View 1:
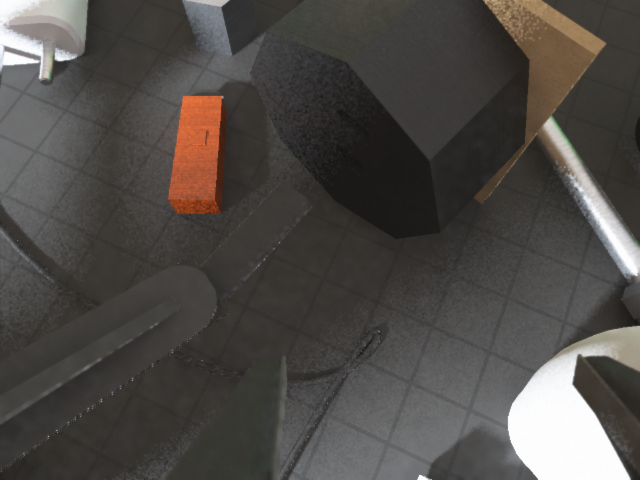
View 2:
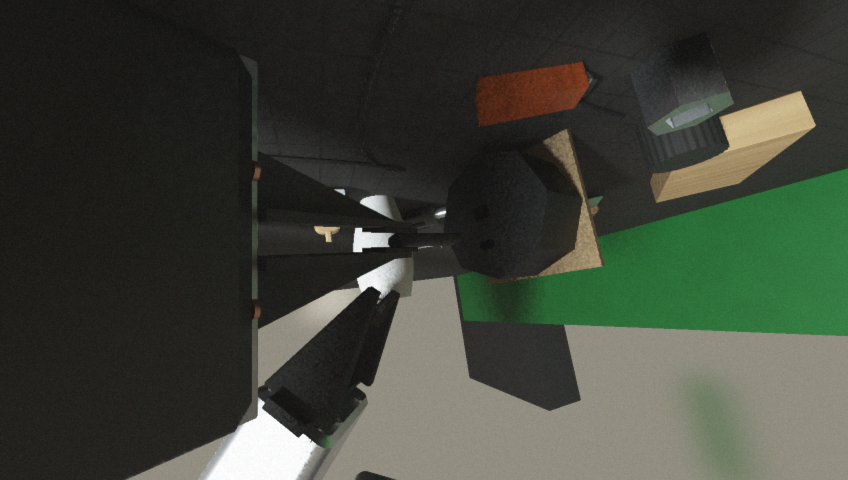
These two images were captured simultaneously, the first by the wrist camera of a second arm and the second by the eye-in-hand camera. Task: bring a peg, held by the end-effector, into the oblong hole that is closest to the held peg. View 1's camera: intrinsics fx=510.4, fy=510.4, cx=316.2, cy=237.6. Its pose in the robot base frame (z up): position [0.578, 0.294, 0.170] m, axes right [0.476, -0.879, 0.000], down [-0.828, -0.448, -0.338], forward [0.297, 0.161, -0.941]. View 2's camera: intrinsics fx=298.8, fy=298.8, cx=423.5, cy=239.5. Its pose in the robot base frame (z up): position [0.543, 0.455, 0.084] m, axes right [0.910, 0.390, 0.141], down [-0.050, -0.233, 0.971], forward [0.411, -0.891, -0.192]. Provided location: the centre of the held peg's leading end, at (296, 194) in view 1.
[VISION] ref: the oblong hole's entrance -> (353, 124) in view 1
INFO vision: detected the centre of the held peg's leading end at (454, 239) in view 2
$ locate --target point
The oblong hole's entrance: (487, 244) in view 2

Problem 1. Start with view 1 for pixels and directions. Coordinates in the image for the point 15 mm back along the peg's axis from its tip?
(255, 238)
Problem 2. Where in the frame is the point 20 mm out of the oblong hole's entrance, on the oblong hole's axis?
(297, 176)
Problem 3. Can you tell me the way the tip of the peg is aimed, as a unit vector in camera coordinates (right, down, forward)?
[0.64, -0.72, 0.26]
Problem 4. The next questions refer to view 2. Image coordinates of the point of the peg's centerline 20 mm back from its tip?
(423, 239)
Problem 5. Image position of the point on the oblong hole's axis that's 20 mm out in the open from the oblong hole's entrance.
(462, 244)
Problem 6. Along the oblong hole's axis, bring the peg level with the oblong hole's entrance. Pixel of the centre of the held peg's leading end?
(483, 240)
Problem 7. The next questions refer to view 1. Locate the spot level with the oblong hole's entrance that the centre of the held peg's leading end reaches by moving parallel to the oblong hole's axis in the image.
(358, 136)
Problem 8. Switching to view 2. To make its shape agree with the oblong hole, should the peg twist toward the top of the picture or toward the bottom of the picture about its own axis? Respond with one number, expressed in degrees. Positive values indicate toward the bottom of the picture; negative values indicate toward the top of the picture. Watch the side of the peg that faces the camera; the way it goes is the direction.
4.5
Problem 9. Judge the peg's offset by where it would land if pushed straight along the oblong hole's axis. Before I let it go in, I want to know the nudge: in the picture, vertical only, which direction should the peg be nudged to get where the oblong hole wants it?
Down
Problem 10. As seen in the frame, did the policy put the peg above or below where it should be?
Above
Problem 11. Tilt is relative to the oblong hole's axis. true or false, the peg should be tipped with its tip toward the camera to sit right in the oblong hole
false
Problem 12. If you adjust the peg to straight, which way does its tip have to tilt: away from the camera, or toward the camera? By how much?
Away from the camera, 3.8 degrees
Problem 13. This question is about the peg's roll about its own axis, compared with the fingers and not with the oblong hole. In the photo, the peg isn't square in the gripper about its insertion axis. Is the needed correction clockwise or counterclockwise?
Clockwise
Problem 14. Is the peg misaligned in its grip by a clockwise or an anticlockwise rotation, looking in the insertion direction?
Anticlockwise
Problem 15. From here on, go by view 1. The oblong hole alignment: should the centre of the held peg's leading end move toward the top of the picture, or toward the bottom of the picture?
up
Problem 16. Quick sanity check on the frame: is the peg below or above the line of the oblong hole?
Below
